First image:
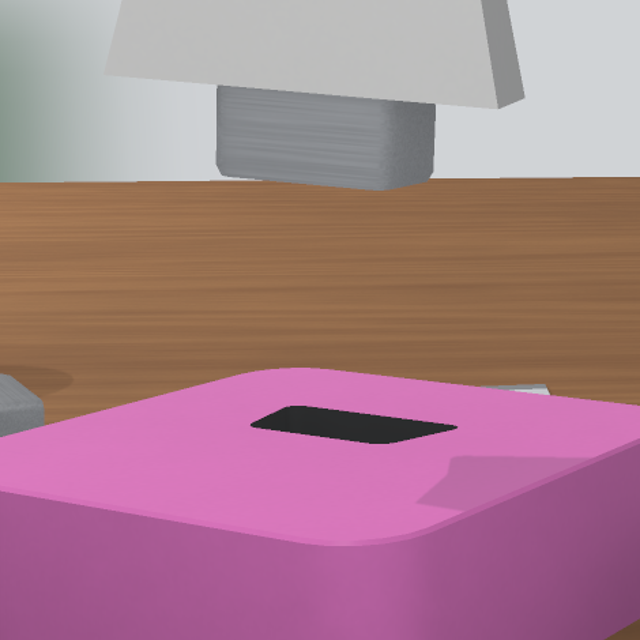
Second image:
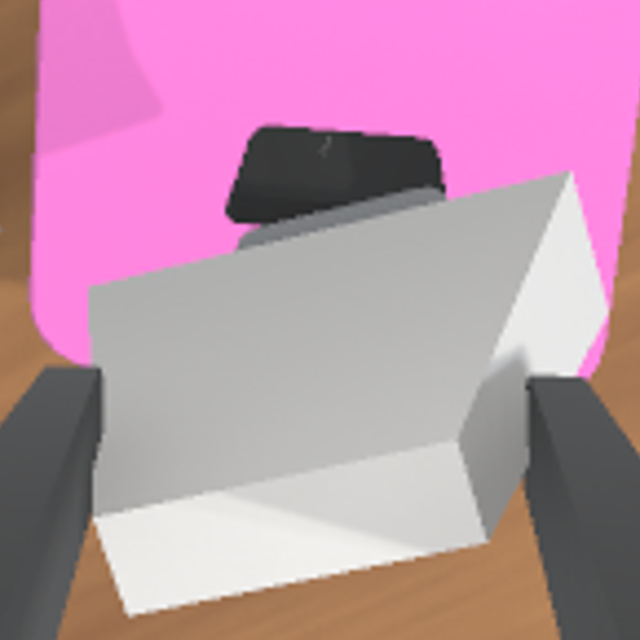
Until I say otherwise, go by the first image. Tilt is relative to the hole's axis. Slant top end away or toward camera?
away
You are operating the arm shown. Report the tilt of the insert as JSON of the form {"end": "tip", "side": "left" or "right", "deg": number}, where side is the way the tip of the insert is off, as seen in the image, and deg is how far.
{"end": "tip", "side": "left", "deg": 4}
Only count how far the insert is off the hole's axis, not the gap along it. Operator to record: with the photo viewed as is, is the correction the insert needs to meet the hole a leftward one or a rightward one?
Rightward
